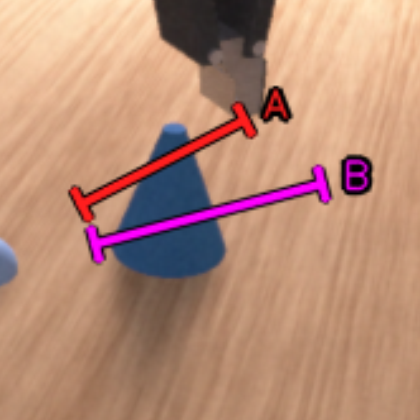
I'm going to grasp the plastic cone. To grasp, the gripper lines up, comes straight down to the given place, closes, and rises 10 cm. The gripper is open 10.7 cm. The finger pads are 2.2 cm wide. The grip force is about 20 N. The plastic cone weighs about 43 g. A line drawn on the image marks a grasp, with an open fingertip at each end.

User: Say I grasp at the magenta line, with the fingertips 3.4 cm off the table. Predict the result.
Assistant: The fingers miss it, and close on air.
